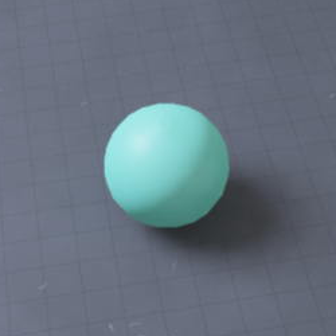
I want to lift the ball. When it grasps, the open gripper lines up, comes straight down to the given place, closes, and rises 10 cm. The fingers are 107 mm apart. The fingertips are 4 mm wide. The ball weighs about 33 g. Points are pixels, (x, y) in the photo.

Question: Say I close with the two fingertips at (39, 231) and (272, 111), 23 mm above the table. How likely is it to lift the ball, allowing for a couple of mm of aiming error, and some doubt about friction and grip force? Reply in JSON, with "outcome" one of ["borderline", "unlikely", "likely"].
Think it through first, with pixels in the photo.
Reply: Way in: clear.
The fingers overlap it by 24 mm from their tips.
Width at the pads: 47 mm
Once gripped, the pads press on it head-on.
Weight: about 33 g
Center of mass: (166, 165), 1 mm horizontally from the middle of where it's gripped
The pads can hold that.
Answer: {"outcome": "likely"}
